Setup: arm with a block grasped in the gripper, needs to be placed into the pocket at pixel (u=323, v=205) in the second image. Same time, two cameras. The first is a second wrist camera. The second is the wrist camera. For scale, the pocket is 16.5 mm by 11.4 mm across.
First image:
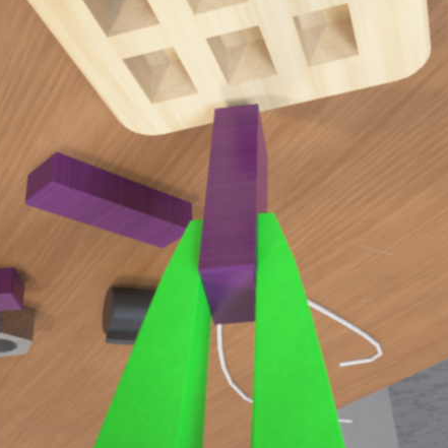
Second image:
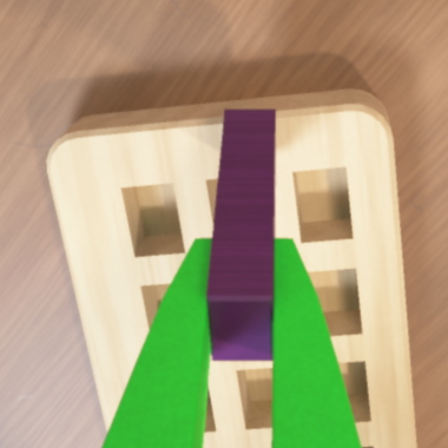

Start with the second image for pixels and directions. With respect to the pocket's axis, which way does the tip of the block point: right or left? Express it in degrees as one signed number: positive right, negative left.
-5
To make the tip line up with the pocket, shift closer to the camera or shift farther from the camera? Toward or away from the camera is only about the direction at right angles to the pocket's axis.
Farther
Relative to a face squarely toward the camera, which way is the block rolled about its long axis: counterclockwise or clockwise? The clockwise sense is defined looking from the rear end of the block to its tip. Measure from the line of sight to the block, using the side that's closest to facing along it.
Counterclockwise
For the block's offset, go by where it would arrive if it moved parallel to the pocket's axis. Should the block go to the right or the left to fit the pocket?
It should go to the right.
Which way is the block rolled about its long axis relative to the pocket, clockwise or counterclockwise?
Clockwise
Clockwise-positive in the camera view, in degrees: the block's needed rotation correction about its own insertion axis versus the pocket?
-7°
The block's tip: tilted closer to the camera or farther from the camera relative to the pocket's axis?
Closer
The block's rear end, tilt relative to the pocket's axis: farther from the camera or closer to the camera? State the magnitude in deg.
18° farther
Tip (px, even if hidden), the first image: (241, 131)
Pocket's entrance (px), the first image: (161, 76)
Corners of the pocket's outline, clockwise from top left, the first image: (121, 59), (173, 46), (199, 93), (151, 104)
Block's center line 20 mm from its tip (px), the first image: (239, 188)
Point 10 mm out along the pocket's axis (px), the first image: (162, 113)
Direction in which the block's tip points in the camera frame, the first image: [0.00, -0.63, 0.77]
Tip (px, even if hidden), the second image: (251, 138)
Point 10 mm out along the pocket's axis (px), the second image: (322, 224)
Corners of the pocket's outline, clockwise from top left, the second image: (292, 171), (346, 166), (353, 238), (300, 243)
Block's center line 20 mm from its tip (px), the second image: (247, 204)
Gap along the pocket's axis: 5.9 mm
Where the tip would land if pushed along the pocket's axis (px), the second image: (253, 130)
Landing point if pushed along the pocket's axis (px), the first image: (240, 111)
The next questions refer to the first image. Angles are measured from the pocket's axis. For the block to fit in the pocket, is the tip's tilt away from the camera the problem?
Yes
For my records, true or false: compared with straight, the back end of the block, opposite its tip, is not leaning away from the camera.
True
